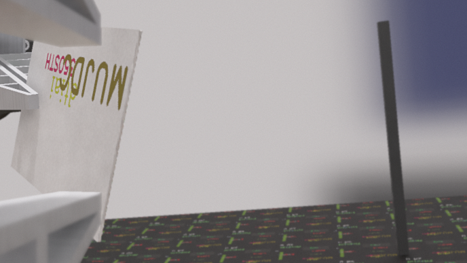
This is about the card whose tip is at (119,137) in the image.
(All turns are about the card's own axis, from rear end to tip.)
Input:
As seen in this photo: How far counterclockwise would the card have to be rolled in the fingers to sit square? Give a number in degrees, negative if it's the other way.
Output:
15
